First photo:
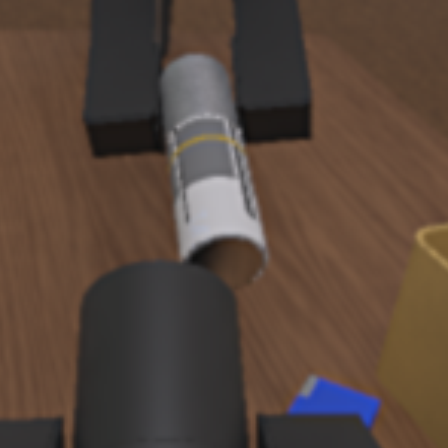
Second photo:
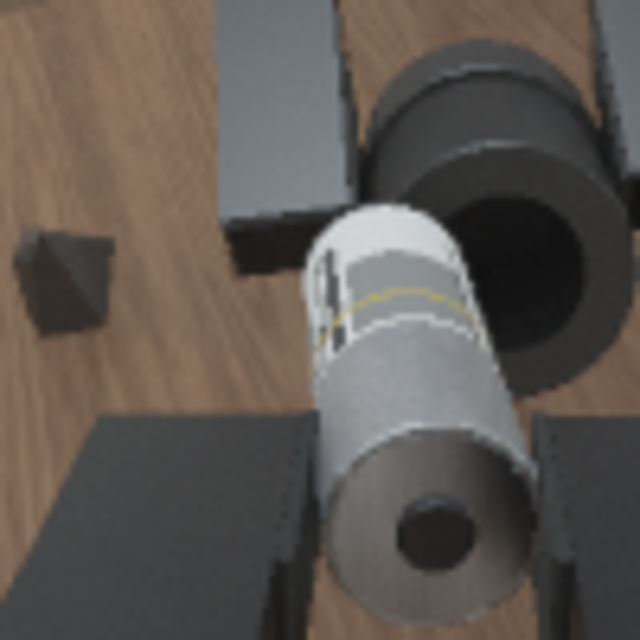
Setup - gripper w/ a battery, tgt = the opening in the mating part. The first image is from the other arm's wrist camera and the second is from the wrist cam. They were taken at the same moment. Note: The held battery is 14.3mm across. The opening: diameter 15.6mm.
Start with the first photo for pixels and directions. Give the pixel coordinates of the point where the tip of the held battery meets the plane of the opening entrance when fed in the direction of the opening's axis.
[227, 298]

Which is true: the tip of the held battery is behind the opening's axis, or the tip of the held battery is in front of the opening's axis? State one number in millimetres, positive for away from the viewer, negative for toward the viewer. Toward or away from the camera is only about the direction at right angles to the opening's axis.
-2

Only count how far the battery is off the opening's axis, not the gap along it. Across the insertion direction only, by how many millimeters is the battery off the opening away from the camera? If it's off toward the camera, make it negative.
-2 mm

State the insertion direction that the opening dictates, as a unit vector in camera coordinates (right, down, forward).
[0.04, 0.80, -0.60]

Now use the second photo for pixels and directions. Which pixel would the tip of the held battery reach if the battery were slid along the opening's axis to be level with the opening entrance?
[384, 258]

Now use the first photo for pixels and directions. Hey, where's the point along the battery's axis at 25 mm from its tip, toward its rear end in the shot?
[208, 165]

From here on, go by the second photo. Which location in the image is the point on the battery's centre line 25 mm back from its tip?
[405, 383]

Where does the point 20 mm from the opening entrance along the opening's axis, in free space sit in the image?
[518, 343]

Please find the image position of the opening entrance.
[504, 274]

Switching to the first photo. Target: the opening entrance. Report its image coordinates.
[159, 310]

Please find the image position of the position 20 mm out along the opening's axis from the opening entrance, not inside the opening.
[158, 221]

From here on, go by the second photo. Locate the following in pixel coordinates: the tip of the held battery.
[384, 281]

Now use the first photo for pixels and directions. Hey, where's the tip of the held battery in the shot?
[225, 265]

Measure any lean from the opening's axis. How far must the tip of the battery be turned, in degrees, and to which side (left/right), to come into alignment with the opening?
4 degrees, left

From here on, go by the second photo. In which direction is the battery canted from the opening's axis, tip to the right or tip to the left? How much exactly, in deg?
4° left

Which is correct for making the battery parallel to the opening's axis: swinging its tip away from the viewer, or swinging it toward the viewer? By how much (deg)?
1° away
